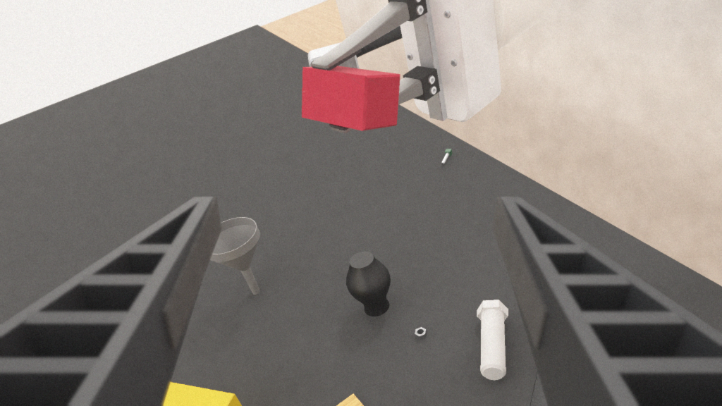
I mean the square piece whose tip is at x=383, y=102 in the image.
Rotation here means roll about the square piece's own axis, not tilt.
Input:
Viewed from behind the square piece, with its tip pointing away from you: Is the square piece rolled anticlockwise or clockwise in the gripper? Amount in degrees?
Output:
24° anticlockwise

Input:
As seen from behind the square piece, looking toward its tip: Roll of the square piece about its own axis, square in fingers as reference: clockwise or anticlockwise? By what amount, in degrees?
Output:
24° anticlockwise

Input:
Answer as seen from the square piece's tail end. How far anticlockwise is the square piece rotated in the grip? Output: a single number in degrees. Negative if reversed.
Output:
24

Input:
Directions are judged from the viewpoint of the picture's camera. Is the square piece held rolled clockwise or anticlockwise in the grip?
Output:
Clockwise
